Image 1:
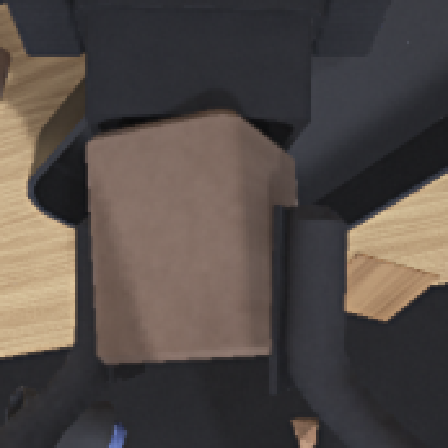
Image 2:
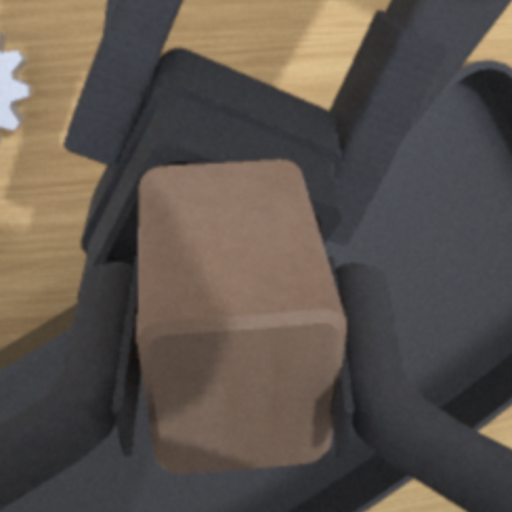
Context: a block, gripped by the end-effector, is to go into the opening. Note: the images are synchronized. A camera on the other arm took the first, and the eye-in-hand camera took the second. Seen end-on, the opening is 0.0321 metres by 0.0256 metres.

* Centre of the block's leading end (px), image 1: [196, 147]
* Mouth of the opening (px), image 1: [193, 146]
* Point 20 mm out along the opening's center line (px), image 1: [191, 283]
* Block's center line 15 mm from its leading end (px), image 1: [203, 256]
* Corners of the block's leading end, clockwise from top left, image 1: [87, 136], [226, 106], [291, 156], [174, 177]
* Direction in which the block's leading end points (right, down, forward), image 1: [-0.06, -1.00, 0.03]
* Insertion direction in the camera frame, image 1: [0.02, -1.00, -0.05]
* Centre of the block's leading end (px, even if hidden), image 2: [222, 241]
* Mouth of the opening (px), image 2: [202, 262]
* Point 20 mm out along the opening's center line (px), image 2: [196, 371]
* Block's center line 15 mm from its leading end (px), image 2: [232, 319]
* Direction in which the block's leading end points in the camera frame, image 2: [-0.10, -0.44, 0.89]
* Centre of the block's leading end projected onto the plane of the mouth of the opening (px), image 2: [222, 234]
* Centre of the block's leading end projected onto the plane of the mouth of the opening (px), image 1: [196, 136]

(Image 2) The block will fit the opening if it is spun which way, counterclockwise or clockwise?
clockwise

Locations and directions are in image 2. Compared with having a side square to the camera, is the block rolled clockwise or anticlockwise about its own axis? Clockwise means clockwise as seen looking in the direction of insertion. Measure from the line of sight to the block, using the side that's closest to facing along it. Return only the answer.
Clockwise

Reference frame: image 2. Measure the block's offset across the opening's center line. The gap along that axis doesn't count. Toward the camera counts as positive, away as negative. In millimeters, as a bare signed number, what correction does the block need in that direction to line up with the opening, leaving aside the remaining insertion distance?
-5.6

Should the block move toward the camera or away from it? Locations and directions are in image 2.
away

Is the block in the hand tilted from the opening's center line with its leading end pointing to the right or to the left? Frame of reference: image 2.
Left

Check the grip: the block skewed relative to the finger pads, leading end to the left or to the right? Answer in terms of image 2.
Left

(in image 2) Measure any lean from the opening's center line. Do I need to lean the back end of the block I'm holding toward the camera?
No.

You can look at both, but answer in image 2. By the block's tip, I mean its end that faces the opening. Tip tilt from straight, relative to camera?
2° away from the camera.
